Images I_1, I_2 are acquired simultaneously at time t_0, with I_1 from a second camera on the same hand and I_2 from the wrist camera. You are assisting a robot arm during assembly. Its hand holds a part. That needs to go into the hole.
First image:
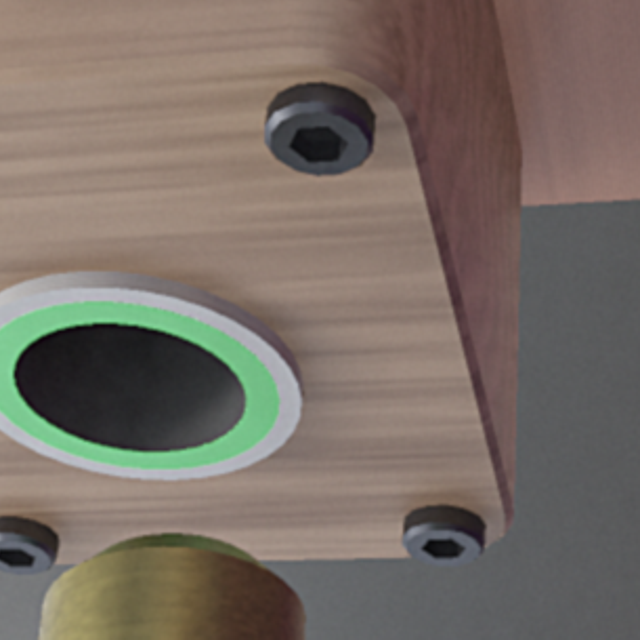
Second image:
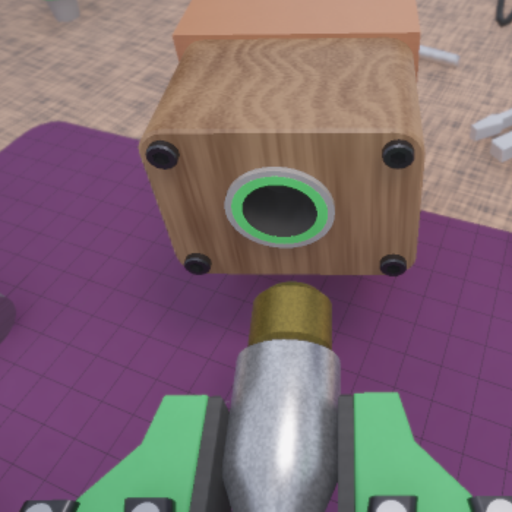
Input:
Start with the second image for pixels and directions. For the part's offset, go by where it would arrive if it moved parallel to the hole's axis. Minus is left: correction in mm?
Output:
-5.3 mm
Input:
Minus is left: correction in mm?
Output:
-5.3 mm
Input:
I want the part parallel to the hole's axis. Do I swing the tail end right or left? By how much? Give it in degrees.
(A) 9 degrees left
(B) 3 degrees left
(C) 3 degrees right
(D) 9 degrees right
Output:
B
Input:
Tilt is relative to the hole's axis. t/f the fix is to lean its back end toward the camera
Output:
true
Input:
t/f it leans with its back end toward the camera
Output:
false
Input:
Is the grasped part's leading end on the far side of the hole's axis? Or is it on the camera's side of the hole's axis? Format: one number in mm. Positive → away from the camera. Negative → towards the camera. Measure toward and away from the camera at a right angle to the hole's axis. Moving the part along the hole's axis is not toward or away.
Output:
6.2
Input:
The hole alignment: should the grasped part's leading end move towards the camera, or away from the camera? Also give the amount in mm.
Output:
Towards, 6.2 mm
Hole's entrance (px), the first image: (130, 390)
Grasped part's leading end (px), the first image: (177, 580)
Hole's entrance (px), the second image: (279, 212)
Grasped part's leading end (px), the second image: (293, 296)
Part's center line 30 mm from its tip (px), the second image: (282, 458)
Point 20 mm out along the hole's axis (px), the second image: (267, 288)
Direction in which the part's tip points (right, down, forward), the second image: [0.00, -0.72, 0.70]
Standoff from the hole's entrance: 16.8 mm
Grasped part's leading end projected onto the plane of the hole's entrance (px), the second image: (301, 233)
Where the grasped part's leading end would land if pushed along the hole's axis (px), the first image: (213, 352)
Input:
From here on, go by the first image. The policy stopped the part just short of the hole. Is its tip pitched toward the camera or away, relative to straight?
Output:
Its tip is pitched away from the camera.
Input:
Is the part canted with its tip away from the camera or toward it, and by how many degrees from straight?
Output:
Tip away from the camera, 3°
